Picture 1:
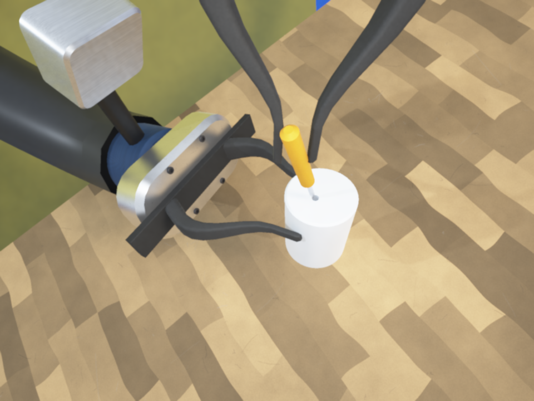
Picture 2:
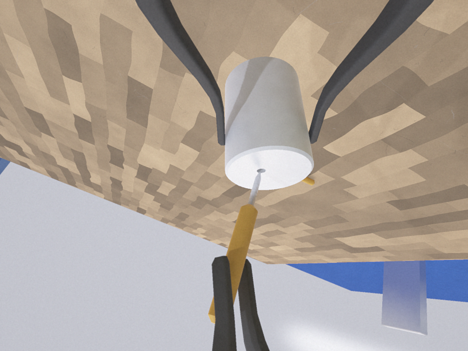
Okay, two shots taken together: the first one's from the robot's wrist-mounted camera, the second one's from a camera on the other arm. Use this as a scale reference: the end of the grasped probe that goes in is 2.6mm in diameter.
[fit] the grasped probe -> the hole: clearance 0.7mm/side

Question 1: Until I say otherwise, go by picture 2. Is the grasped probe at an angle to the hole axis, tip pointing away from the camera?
yes
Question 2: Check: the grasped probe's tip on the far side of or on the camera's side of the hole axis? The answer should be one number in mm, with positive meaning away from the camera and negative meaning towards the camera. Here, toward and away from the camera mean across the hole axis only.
-1
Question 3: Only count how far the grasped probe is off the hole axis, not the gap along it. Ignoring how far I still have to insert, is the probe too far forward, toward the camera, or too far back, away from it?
It's too far forward.
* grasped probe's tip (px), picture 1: x=313, y=197
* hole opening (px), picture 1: x=315, y=197
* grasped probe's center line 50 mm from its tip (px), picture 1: x=294, y=145
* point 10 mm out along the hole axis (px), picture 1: x=316, y=186
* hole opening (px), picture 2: x=261, y=170
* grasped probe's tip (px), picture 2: x=260, y=171
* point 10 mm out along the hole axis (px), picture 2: x=262, y=191
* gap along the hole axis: 1 mm
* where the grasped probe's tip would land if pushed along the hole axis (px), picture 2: x=260, y=169
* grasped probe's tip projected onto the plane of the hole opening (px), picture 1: x=313, y=198
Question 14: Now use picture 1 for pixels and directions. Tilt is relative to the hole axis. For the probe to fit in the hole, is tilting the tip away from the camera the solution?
No
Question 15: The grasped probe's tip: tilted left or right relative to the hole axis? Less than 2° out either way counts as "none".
right
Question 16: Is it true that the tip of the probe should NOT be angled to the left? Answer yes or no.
no
